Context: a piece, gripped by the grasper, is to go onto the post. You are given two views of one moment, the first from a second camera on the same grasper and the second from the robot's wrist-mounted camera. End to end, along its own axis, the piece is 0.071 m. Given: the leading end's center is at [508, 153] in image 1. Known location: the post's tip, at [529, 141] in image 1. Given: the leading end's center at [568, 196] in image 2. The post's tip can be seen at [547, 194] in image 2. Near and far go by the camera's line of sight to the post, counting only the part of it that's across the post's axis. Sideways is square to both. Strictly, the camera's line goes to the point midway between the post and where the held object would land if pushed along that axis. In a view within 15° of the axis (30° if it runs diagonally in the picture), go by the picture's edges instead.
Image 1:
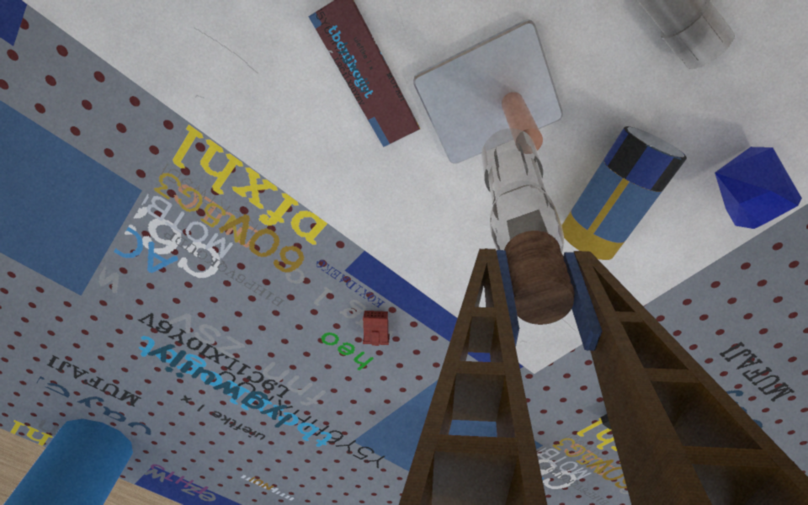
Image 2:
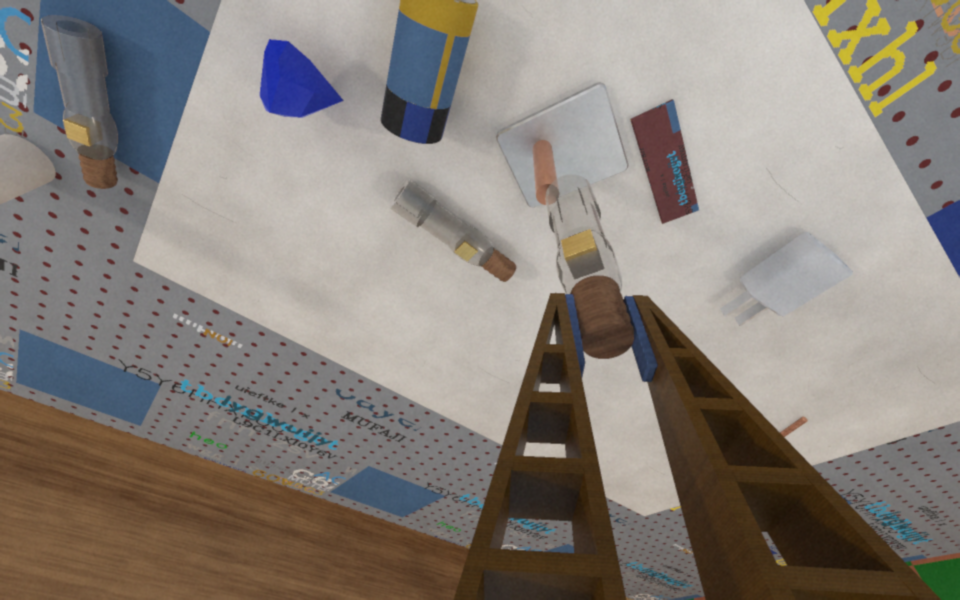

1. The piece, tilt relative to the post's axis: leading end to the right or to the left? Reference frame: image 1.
Right

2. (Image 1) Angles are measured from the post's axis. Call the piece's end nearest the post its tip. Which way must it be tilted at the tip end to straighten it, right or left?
left
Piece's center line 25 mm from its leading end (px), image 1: [516, 190]
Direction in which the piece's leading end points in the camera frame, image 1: [0.08, -0.58, 0.81]
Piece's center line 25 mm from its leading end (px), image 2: [578, 233]
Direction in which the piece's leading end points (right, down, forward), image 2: [0.03, -0.64, 0.76]
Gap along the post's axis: 5 mm
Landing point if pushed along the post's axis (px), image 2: [567, 189]
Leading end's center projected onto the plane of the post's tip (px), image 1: [506, 147]
